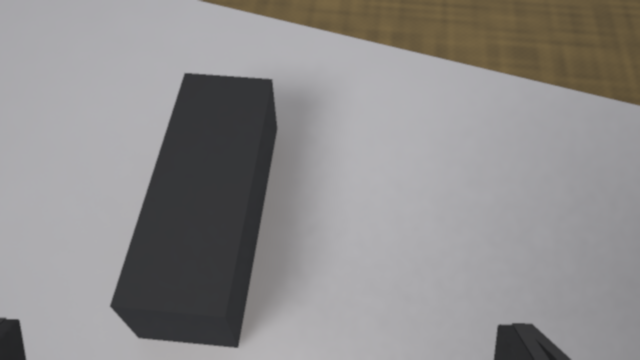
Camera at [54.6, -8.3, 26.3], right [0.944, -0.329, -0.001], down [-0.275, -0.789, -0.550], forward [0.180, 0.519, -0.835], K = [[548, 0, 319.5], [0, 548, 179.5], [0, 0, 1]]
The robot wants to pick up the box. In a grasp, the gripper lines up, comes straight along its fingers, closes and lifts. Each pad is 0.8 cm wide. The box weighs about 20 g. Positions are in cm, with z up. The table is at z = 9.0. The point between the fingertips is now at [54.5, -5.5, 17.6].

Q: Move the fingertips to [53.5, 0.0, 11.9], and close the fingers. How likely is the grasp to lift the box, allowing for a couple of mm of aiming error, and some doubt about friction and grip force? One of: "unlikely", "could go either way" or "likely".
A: could go either way

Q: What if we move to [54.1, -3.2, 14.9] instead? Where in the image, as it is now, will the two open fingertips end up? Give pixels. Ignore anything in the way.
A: [54, 286] and [391, 290]
